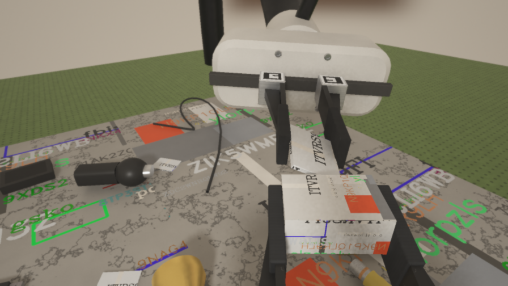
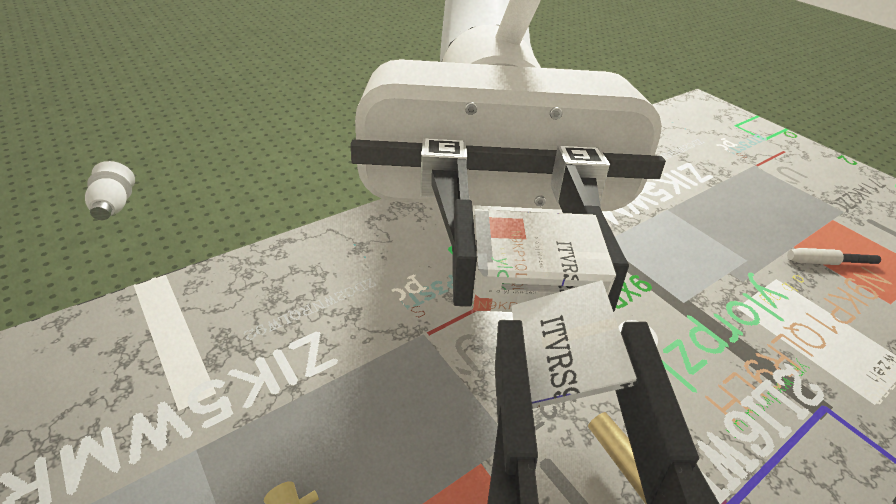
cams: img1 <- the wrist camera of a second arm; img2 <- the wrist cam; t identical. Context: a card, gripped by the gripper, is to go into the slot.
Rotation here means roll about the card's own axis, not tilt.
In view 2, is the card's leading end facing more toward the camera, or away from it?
Away
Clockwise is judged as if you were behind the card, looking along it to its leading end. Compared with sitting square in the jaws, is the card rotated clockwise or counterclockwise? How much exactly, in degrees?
Counterclockwise, 22°
